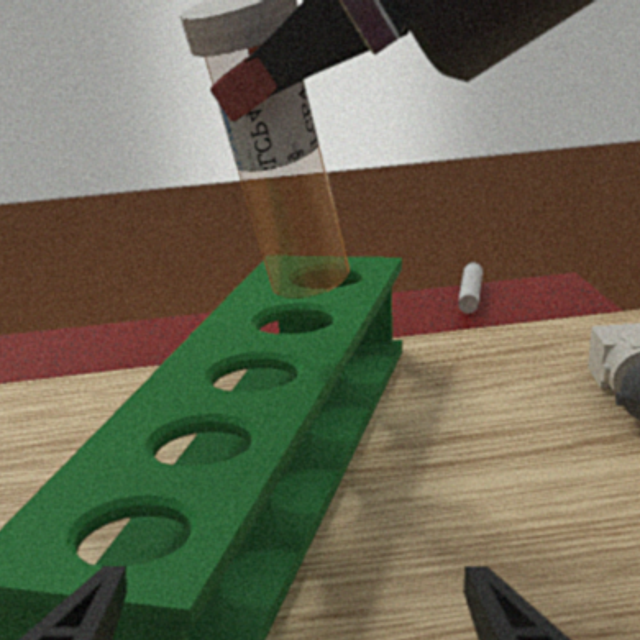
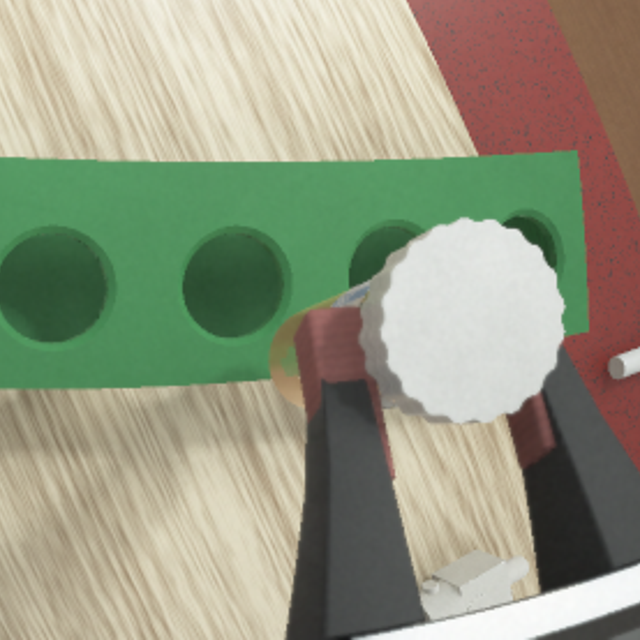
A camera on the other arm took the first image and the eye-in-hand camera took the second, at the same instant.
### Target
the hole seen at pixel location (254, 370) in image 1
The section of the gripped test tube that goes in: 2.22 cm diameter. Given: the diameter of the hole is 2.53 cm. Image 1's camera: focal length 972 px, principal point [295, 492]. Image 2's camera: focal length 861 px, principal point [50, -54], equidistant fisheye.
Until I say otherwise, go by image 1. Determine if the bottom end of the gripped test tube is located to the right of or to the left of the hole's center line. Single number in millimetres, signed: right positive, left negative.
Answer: 18.3

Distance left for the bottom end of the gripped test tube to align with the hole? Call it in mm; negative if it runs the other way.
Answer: 18.3

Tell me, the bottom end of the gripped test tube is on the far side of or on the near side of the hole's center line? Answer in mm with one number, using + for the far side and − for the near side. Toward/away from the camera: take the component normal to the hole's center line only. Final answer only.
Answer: 4.0

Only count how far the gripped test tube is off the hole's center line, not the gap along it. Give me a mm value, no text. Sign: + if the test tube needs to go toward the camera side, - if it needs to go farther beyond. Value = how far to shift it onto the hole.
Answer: 4.0

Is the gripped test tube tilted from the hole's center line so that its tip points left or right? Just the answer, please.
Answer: Right

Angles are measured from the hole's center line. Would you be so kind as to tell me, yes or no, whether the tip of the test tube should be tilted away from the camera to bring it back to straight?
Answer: No

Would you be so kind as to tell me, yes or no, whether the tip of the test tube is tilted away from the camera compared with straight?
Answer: Yes
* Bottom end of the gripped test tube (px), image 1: [311, 281]
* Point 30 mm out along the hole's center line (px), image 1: [244, 269]
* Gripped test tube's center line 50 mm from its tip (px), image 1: [263, 100]
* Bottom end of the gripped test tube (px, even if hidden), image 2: [318, 358]
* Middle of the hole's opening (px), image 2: [236, 285]
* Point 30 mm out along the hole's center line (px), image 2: [288, 286]
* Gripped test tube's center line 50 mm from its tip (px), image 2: [410, 337]
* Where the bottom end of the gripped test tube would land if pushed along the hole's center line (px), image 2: [275, 350]
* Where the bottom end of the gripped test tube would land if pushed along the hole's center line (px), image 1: [316, 360]

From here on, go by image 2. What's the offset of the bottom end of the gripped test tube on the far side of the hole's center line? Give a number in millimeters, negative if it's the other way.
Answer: 11.9

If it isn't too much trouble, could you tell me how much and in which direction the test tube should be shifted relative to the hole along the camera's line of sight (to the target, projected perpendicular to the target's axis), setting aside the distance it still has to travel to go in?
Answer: 11.9 mm toward the camera
